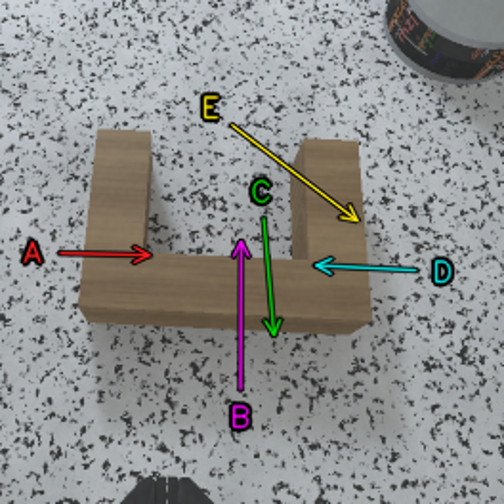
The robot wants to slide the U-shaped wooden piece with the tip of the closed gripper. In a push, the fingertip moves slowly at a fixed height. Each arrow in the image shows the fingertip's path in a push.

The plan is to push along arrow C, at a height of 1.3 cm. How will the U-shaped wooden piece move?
It slides, and turns clockwise by about 20° (seen from above).
